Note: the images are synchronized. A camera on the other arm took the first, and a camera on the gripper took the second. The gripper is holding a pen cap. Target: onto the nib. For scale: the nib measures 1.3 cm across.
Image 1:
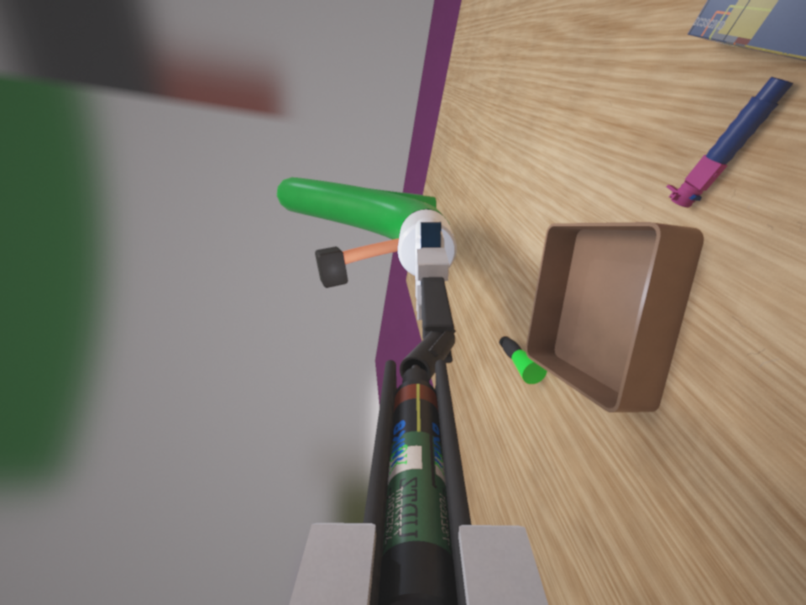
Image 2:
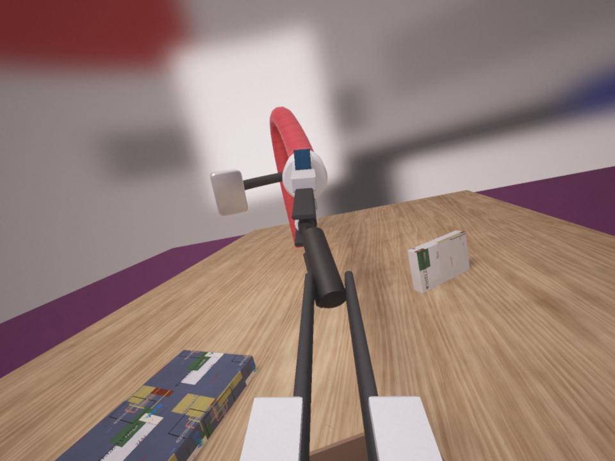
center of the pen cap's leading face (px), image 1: (414, 372)
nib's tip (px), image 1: (415, 368)
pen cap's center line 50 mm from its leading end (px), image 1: (441, 339)
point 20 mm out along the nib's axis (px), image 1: (415, 346)
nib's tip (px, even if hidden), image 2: (306, 234)
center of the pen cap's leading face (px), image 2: (312, 235)
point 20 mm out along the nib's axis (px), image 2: (306, 246)
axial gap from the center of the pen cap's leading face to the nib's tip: 4.0 mm
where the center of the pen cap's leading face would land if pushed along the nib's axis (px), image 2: (312, 233)
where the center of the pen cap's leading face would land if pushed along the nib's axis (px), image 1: (414, 376)
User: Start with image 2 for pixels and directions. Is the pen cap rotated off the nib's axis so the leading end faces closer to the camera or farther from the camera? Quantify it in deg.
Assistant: closer, 19°
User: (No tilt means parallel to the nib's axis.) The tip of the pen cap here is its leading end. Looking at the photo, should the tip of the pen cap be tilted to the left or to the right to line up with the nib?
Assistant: To the right.
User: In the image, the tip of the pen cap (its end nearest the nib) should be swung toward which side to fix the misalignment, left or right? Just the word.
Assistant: right
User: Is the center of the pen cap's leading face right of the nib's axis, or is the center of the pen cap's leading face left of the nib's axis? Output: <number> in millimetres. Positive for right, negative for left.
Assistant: 4.6
